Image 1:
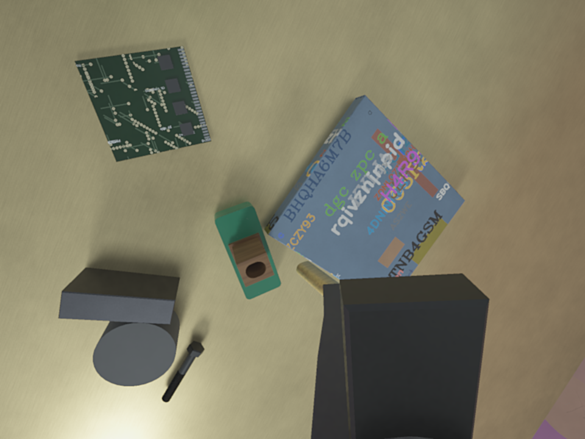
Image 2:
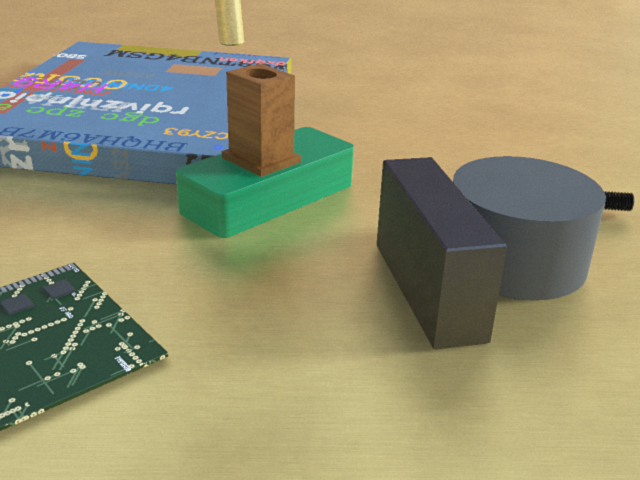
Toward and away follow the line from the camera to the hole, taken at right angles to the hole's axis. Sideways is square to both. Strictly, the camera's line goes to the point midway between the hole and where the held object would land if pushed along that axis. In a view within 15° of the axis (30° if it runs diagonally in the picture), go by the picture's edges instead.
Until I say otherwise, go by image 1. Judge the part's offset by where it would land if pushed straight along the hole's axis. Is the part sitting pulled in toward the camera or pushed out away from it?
Pushed out away from the camera, 15.7 mm.
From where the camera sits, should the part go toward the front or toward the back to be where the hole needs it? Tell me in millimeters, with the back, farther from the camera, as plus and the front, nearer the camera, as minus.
-15.7 mm
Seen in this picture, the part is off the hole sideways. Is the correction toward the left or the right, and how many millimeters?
Toward the left, 27.6 mm
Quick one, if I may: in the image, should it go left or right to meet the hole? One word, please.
left
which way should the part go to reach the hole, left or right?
left
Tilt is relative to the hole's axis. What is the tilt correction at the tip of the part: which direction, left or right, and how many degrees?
Right, 7.5°
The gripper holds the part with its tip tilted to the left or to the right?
The tip is tilted to the left.
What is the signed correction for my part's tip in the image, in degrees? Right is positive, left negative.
7.5°
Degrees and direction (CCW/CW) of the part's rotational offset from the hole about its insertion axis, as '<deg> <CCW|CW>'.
10.6 CW
